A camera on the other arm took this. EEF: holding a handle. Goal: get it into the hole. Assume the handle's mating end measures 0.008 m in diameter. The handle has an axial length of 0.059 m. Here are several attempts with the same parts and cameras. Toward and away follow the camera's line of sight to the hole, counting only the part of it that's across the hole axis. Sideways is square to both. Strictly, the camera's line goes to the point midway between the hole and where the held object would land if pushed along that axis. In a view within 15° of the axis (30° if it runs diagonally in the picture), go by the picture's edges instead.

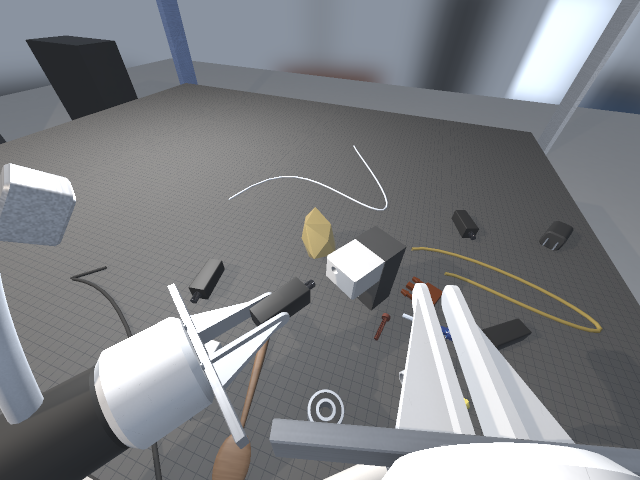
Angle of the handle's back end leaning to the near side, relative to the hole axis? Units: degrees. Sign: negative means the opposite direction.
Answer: 1
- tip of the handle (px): (313, 282)

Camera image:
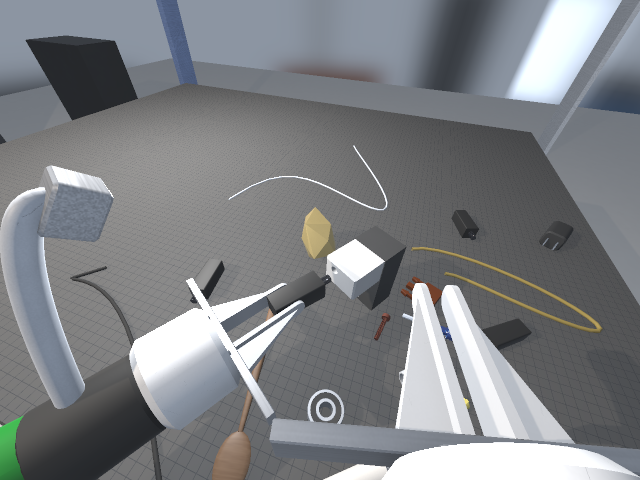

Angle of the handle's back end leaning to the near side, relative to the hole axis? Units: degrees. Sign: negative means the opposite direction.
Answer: -4
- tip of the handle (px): (329, 278)

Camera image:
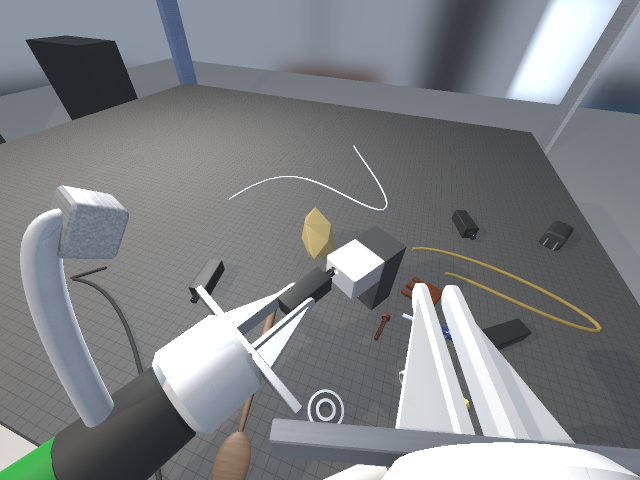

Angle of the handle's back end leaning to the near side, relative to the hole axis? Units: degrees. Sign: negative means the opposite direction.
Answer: 1
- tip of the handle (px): (332, 271)

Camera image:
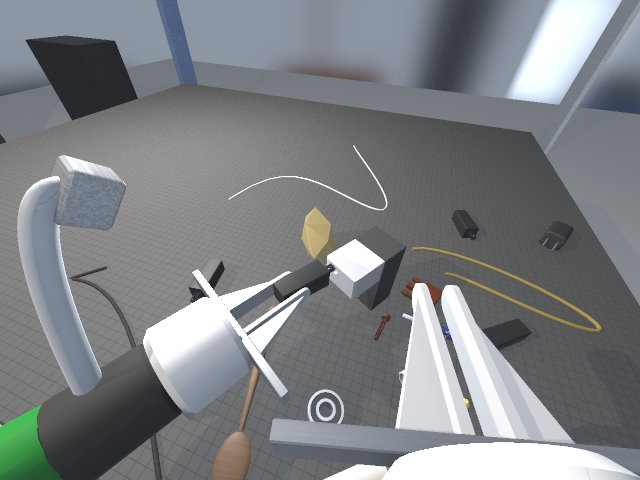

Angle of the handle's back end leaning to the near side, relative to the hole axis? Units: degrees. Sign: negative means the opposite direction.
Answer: -1
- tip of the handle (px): (332, 267)

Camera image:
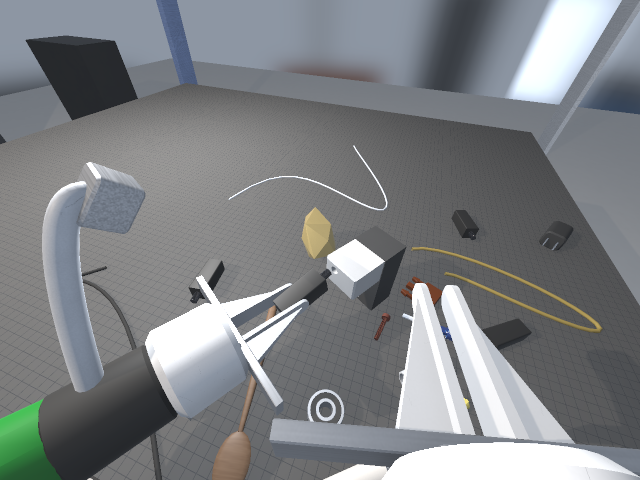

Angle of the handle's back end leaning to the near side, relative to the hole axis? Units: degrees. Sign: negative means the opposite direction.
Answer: -9
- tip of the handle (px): (329, 271)

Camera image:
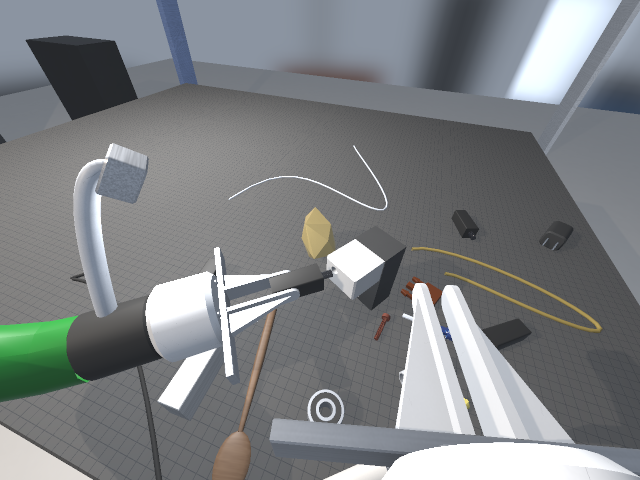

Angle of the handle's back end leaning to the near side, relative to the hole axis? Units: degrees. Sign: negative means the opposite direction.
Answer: -15
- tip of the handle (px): (331, 273)
